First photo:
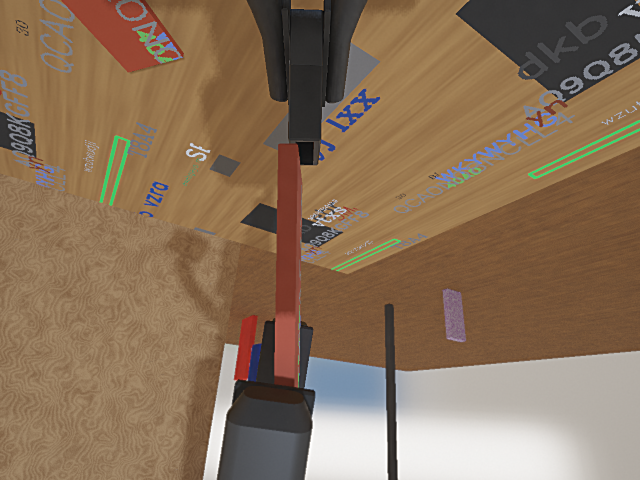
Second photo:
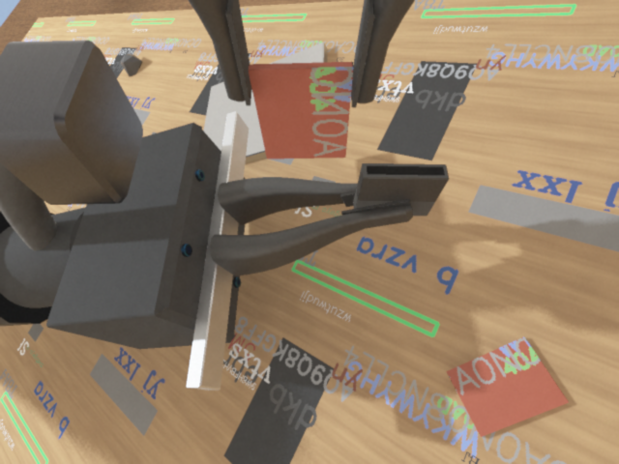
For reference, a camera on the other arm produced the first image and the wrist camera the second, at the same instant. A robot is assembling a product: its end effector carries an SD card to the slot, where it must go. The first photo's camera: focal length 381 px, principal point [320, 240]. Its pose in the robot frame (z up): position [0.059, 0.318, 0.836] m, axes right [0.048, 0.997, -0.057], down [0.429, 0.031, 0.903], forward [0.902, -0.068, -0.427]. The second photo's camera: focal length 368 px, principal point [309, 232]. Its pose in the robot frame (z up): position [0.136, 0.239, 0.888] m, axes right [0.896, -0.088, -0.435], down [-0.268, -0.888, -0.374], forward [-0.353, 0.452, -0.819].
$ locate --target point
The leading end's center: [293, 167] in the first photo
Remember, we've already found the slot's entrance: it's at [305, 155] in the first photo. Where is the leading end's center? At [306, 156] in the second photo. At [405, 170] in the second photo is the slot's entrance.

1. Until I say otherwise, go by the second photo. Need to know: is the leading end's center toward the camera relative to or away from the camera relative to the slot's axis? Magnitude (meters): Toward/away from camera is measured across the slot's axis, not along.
Toward, 0.008 m
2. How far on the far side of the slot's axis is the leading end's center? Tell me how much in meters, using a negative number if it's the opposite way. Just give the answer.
-0.008
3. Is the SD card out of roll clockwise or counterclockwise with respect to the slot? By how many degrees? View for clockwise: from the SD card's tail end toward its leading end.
0°
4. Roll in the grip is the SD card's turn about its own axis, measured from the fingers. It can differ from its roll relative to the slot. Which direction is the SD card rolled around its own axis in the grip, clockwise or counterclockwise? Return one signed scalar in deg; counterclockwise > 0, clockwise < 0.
0
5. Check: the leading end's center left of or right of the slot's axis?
Left
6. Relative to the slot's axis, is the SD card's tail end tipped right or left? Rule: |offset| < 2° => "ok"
Left
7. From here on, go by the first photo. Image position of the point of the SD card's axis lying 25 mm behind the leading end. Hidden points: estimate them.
[290, 349]
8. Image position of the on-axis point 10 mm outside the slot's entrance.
[304, 200]
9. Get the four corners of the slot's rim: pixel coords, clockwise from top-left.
[295, 141], [314, 142], [313, 164], [299, 164]
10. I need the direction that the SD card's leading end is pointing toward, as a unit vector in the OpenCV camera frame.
[0.01, -1.00, 0.02]
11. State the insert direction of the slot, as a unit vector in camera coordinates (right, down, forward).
[0.02, -1.00, -0.03]
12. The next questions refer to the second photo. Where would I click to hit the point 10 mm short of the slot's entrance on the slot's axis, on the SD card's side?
[413, 150]
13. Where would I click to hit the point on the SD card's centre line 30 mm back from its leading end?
[300, 72]
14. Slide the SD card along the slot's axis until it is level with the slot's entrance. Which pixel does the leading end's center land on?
[306, 172]
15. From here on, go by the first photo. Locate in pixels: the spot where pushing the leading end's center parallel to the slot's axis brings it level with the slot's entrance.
[294, 108]
